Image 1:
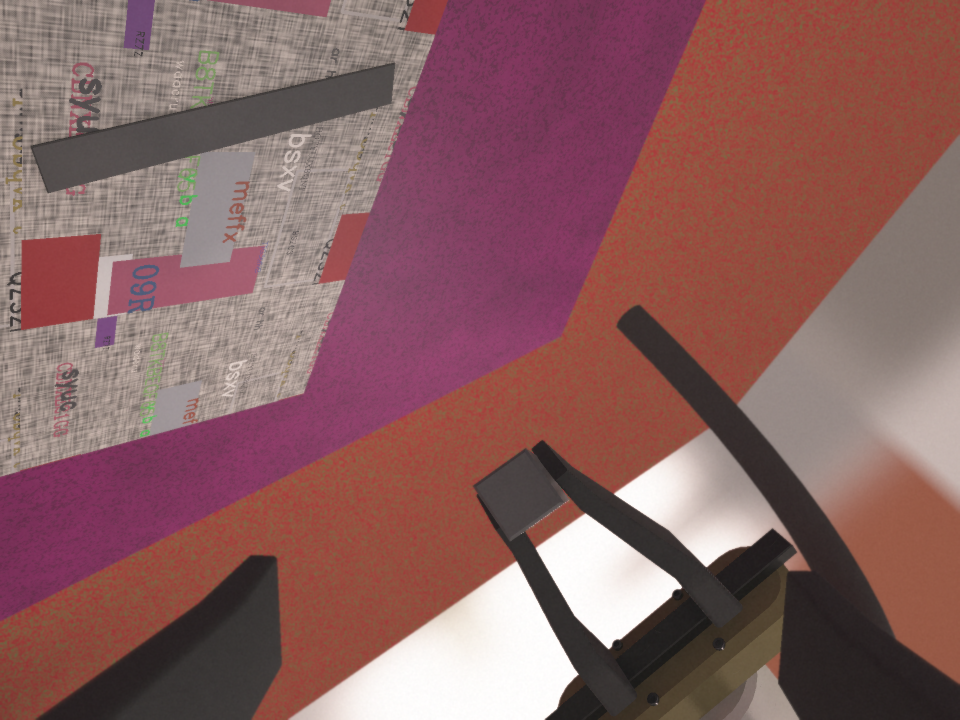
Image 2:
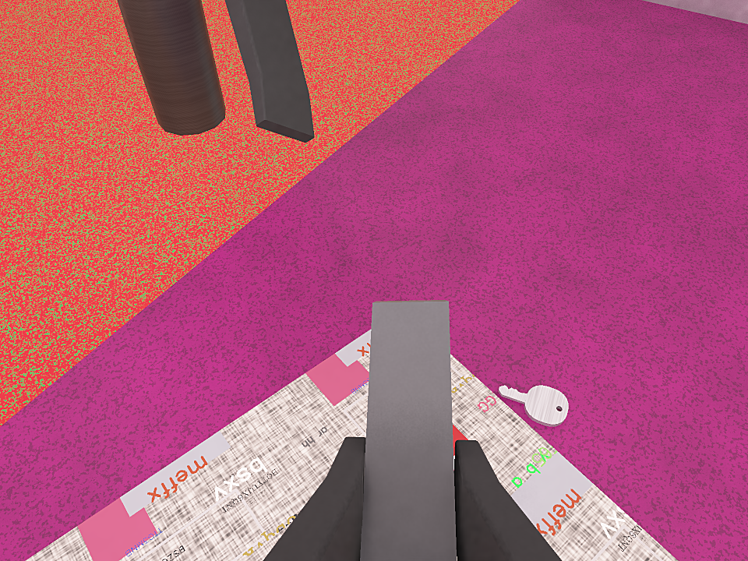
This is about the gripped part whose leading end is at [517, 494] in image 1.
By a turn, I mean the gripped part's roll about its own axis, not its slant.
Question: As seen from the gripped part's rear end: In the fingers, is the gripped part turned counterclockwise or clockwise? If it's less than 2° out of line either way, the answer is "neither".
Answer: Counterclockwise
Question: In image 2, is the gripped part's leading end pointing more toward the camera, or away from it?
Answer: Away
